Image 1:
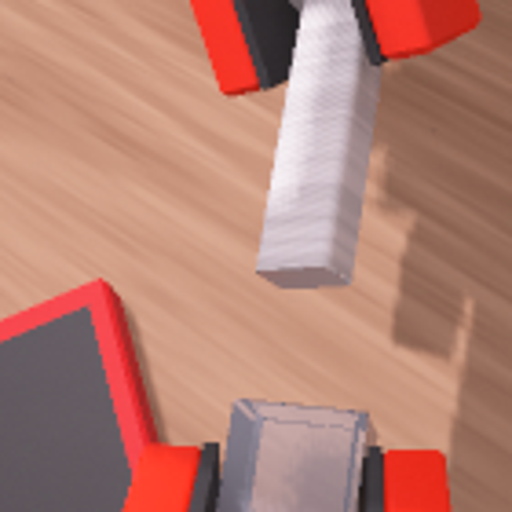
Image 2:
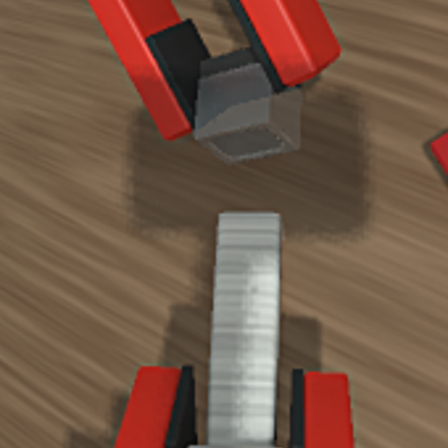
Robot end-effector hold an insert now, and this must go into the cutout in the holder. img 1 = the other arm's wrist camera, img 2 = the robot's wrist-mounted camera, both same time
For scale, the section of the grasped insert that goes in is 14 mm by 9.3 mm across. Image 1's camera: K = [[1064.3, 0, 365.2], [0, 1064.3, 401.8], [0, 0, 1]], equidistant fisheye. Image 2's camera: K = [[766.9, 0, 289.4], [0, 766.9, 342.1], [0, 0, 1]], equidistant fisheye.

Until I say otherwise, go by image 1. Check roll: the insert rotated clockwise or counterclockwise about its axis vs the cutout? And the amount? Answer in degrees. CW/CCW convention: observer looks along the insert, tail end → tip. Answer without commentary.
Clockwise, 24 degrees

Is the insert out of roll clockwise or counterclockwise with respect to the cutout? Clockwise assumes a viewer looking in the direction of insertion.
Clockwise

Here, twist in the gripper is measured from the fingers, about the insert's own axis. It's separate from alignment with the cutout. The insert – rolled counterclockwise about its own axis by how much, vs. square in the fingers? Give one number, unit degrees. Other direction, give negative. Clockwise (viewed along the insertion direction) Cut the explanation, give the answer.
3

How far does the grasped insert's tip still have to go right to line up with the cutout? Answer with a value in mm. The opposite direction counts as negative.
4
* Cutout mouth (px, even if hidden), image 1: (308, 415)
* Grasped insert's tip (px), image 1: (303, 278)
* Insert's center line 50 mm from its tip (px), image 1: (345, 14)
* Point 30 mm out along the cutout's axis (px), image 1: (334, 236)
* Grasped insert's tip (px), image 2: (251, 220)
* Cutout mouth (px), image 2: (247, 144)
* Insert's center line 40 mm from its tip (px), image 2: (243, 397)
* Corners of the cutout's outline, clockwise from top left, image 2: (208, 141), (265, 128), (285, 148), (230, 160)
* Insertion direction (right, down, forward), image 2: [0.03, -0.97, 0.25]
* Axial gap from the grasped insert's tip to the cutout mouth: 21 mm
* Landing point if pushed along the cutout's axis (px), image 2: (255, 137)
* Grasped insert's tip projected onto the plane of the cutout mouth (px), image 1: (283, 410)

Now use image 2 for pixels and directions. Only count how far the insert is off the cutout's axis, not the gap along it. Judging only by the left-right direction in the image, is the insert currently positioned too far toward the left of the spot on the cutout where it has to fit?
No

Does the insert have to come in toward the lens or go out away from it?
out
